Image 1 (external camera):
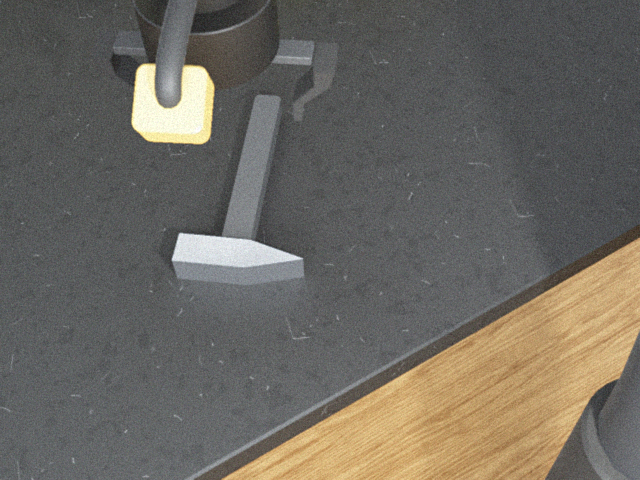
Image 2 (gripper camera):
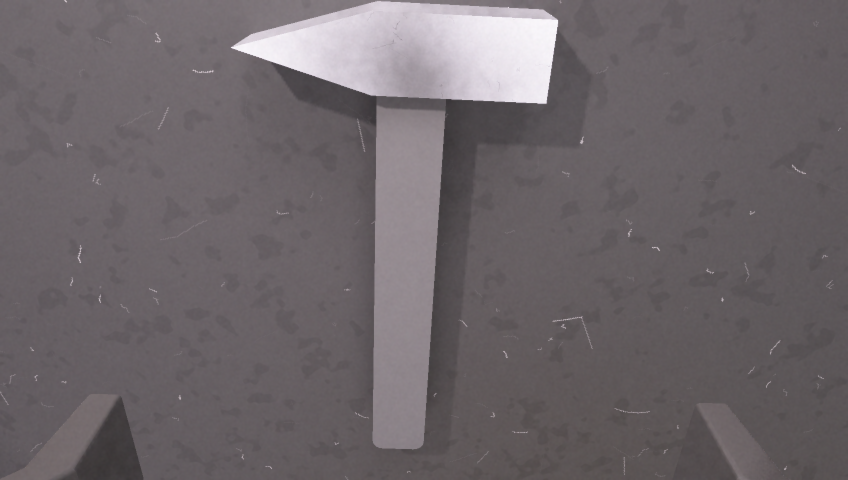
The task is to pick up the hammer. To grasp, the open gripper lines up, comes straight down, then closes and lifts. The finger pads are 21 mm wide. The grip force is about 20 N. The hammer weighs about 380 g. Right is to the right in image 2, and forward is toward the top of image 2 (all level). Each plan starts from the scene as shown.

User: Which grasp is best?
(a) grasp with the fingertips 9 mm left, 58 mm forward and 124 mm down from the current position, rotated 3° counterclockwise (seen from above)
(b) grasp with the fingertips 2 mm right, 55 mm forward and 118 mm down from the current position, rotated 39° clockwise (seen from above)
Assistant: (b)

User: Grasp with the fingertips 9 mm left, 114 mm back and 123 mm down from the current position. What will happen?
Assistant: It swings in the fingers, since they grip too far from its center of mass.

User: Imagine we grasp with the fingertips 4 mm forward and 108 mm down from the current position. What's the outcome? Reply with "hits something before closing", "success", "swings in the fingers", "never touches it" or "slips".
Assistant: never touches it
